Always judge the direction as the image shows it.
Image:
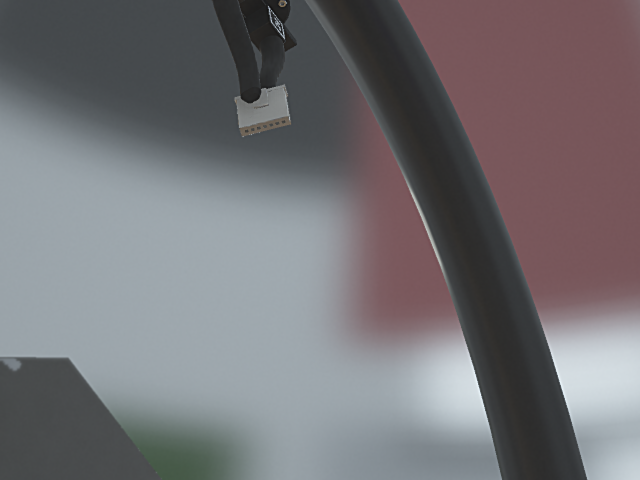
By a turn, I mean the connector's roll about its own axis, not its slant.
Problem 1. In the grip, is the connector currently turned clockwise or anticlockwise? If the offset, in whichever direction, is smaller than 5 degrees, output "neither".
clockwise
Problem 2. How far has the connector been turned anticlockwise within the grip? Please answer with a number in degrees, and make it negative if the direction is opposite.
-19
